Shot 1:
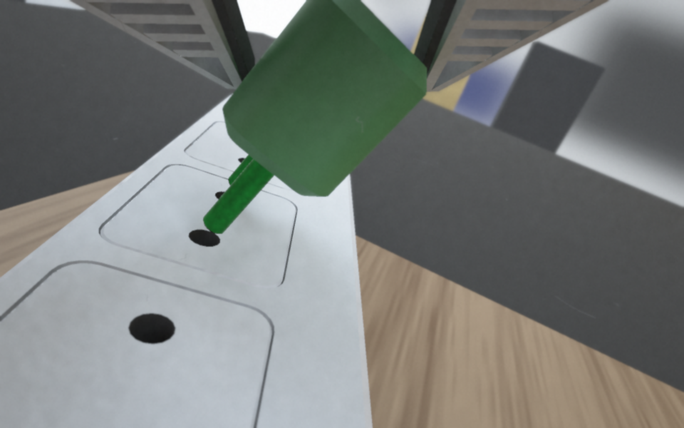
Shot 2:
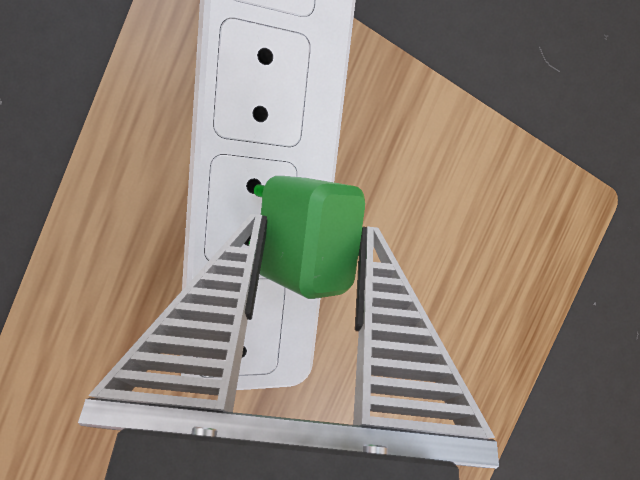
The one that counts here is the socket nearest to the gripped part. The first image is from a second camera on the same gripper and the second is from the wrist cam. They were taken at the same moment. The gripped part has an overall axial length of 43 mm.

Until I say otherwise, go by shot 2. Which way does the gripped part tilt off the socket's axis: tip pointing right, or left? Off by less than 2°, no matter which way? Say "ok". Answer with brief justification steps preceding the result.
Tip at x=255, y=217
30 mm back along its center line: x=309, y=234
If it were straight, that would be at x=275, y=231
The difference has a component of 36.0 px right
At about 3.28 px/mm, that's 36.0 / 3.28 = 11.0 mm
Its rear end leans asin(11.0 / 30) = 22° that way, so its tip points left
Final answer: left
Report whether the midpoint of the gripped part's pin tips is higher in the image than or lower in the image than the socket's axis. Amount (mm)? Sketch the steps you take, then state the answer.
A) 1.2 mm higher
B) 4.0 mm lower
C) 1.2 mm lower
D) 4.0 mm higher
Tip at x=255, y=217, socket at x=251, y=212
Gap along the axis ≈ 3.5 mm
Pushed straight in, it lands at x=253, y=215
Its miss has a component of 3.4 px down in the image
Scale that way ≈ 2.75 px/mm
Offset = 3.4 / 2.75 = 1.2 mm
Final answer: C
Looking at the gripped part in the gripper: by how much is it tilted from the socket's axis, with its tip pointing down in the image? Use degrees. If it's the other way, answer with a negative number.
-4
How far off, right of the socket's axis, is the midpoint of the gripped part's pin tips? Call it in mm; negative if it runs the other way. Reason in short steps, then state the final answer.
Tip at x=255, y=217, socket at x=251, y=212
Gap along the axis ≈ 3.5 mm
Pushed straight in, it lands at x=253, y=215
Its miss has a component of 2.1 px right
Scale that way ≈ 2.77 px/mm
Offset = 2.1 / 2.77 = 0.8 mm
Final answer: +0.8
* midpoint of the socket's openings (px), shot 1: x=217, y=215
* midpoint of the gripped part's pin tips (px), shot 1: x=224, y=204
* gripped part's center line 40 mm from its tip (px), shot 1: x=366, y=41
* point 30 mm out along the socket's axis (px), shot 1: x=258, y=68
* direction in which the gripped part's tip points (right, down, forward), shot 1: [-0.67, 0.67, 0.32]
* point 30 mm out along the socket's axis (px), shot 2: x=269, y=225
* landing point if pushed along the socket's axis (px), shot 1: x=220, y=219
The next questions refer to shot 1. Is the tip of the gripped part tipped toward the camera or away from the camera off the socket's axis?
away
